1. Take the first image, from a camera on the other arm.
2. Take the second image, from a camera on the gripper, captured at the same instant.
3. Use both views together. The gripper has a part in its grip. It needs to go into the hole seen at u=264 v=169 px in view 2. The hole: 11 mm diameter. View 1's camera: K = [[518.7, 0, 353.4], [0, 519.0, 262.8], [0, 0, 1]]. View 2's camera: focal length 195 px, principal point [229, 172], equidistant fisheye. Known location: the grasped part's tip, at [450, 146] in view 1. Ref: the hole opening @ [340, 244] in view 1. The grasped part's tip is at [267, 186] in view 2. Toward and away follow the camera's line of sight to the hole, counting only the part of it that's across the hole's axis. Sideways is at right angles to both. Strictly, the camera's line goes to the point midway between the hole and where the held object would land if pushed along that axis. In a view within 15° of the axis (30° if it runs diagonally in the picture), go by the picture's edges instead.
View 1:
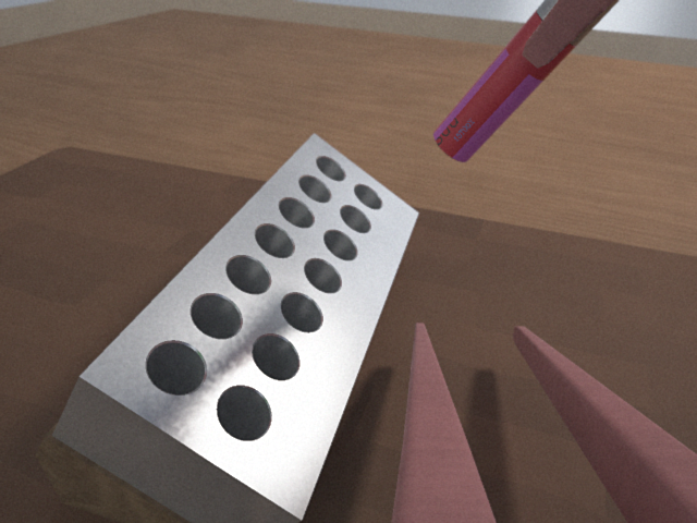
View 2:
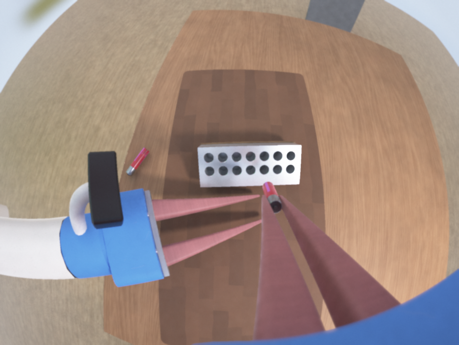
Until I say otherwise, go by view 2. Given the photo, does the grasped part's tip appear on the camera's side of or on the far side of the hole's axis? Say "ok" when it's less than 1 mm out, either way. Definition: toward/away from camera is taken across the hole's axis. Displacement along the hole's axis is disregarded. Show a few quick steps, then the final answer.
View 2: tip at [267, 186], hole at [264, 169]
View 1: tip at [450, 146], hole at [340, 244]
Let g be the gap along the axis, d the offset away from view 2's camera, and s the offset to the right in view 2
s ≈ -5.5 mm
In view 2 it looks 15.1 mm out along the axis: 0.3 g + 0.95 d + 0.04 s = 15.1
In view 1 it looks 34.0 mm out along the axis: 0.81 g + 0.35 d + 0.48 s = 34.0
Solving: g = 44.3 mm, d = 2.1 mm
Answer: Far side

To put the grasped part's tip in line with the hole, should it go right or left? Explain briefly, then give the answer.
Tip at [267, 186], hole at [264, 169]
Gap along the axis ≈ 44.6 mm
Pushed straight in, it lands at [261, 173]
Its miss has a component of 4.8 px left
Scale that way ≈ 0.87 px/mm
Offset = 4.8 / 0.87 = 5.5 mm
Answer: Right

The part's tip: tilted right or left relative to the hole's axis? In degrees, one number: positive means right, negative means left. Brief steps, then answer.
Tip at [267, 186]
30 mm back along its center line: [272, 199]
If it were straight, that would be at [274, 199]
The difference has a component of 1.7 px left
At about 1.27 px/mm, that's 1.7 / 1.27 = 1.3 mm
Its rear end leans asin(1.3 / 30) = 2° that way, so its tip points right
Answer: 2
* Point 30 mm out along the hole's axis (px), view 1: [401, 172]
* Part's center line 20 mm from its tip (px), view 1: [511, 78]
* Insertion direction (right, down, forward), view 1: [-0.53, 0.60, 0.60]
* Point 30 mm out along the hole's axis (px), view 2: [269, 177]
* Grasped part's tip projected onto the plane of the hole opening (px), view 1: [349, 261]
